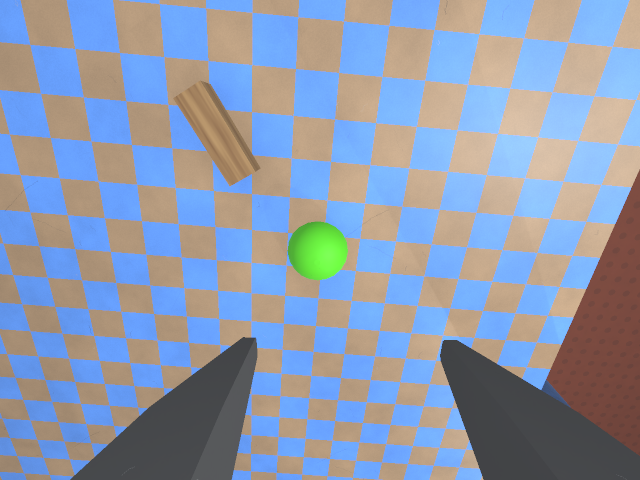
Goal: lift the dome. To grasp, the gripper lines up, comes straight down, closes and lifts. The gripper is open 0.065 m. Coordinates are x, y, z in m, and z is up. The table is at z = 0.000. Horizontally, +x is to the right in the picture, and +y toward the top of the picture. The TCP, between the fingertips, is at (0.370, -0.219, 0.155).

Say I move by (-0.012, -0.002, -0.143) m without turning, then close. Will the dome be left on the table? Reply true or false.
true

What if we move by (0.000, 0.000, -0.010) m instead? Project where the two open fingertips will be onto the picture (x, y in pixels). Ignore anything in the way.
(262, 328) and (432, 330)

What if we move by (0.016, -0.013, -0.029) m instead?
(306, 326) and (449, 328)

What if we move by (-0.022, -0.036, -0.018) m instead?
(221, 382) and (365, 384)
